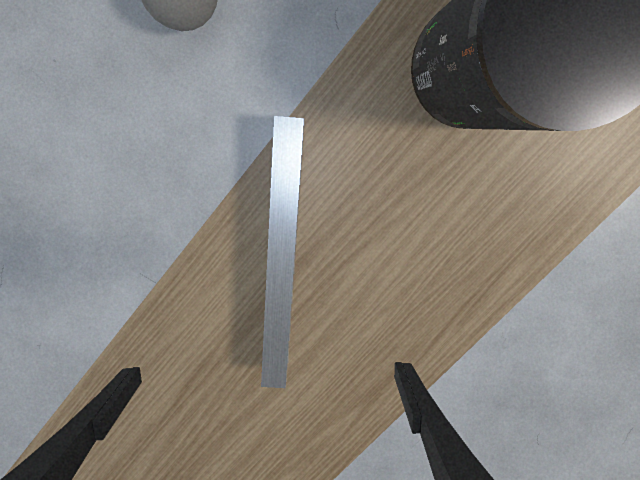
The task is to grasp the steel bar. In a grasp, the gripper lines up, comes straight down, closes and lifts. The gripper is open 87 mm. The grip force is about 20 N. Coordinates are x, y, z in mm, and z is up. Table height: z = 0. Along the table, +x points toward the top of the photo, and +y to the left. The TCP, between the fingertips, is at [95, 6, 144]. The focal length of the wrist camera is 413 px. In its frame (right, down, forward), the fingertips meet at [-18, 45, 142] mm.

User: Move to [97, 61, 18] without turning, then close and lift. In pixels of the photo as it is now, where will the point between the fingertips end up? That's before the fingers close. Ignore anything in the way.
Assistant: [202, 256]

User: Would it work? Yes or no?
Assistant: No

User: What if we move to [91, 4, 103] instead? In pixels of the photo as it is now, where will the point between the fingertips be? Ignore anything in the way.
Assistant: [282, 327]

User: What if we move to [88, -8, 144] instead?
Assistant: [309, 389]

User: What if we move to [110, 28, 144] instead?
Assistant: [201, 334]

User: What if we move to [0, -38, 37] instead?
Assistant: [357, 405]
